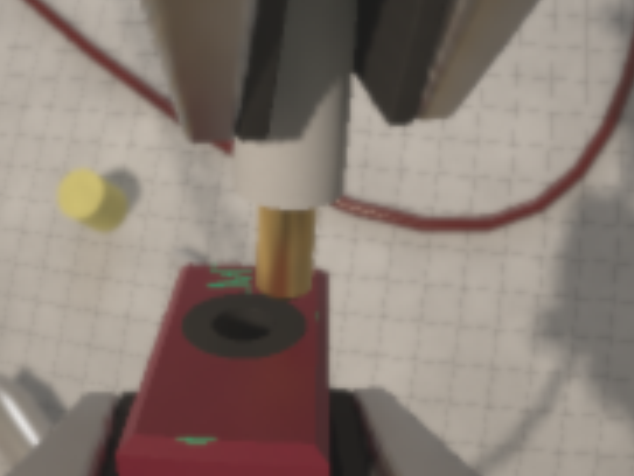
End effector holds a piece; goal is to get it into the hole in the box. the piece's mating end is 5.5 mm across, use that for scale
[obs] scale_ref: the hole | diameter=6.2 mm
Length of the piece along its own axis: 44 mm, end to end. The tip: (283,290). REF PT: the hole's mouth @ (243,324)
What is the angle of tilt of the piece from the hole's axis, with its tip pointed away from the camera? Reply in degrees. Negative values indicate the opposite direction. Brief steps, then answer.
Tip at (283,290)
20 mm back along its center line: (293,92)
If it were straight, that would be at (284,90)
The difference has a component of 1.0 px towards the camera
At about 2.98 px/mm, that's 1.0 / 2.98 = 0.3 mm
Its rear end leans asin(0.3 / 20) = 1° that way, so its tip points away from the camera
Answer: 1

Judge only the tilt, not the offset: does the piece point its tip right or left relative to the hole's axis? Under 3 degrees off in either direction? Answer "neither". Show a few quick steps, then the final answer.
Tip at (283,290)
20 mm back along its center line: (293,92)
If it were straight, that would be at (284,90)
The difference has a component of 8.4 px right
At about 11.37 px/mm, that's 8.4 / 11.37 = 0.7 mm
Its rear end leans asin(0.7 / 20) = 2° that way, so its tip points left
Answer: neither

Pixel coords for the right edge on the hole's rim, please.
(275,324)

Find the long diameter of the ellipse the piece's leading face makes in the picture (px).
39 px

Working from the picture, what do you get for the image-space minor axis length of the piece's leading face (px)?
20 px

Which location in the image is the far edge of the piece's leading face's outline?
(282,280)

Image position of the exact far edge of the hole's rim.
(244,307)

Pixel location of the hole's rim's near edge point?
(243,341)

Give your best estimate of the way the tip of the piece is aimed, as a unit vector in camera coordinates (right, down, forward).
[-0.04, 0.94, 0.33]

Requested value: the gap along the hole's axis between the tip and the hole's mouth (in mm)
2.9 mm
